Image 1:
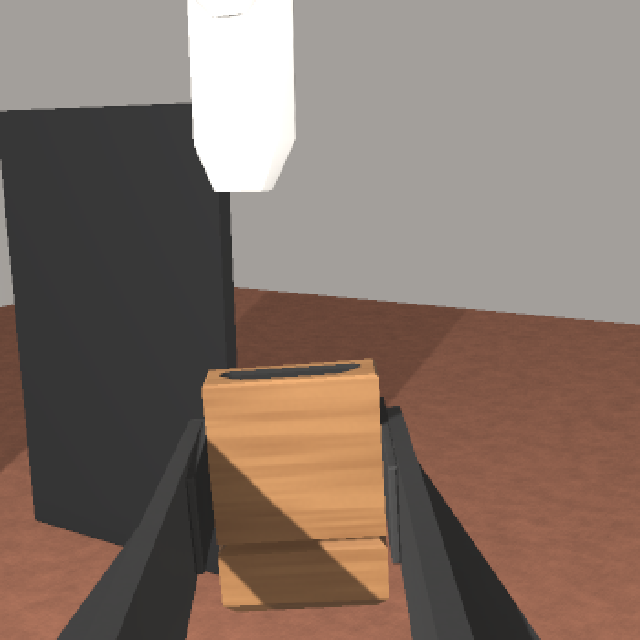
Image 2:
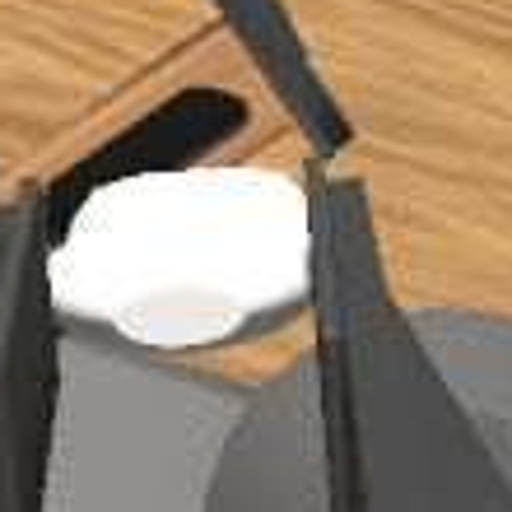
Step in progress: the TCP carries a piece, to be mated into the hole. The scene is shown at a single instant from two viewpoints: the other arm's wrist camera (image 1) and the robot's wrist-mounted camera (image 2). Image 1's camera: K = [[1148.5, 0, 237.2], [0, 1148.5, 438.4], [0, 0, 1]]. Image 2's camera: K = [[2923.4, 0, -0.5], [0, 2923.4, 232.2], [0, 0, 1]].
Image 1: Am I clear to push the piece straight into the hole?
No. Tilt the piece's rear end 2.7° left and 3.9° closer to the camera, pivoting on its leading end. Turn it 30.3° counterclockwise, as seen from its rear end. Shift the piece 5.0 mm right and 2.3 mm closer to the camera. Then guide it straight in.
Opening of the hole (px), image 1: (290, 372)
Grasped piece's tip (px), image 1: (241, 191)
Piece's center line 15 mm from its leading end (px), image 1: (237, 80)
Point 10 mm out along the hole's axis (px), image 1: (284, 304)
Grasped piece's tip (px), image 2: (193, 179)
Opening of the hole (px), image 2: (136, 162)
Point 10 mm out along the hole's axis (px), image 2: (131, 174)
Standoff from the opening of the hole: 26.1 mm
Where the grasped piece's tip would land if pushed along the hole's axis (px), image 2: (200, 147)
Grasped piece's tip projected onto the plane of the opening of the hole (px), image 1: (256, 371)
